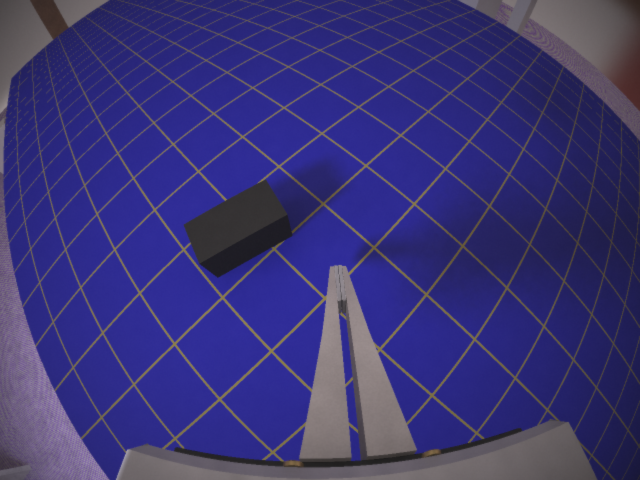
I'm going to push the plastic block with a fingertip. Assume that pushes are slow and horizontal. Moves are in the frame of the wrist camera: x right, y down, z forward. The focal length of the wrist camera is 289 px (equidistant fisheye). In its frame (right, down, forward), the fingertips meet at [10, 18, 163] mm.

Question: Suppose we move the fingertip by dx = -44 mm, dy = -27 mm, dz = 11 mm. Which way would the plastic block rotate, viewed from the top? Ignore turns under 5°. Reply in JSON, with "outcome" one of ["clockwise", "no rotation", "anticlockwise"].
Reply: {"outcome": "anticlockwise"}

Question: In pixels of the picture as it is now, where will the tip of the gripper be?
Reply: [264, 224]

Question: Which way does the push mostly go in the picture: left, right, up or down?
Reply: left

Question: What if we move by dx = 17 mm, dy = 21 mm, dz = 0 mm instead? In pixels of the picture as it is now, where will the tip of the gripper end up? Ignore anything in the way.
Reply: [366, 307]

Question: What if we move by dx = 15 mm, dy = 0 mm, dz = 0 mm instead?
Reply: [364, 271]
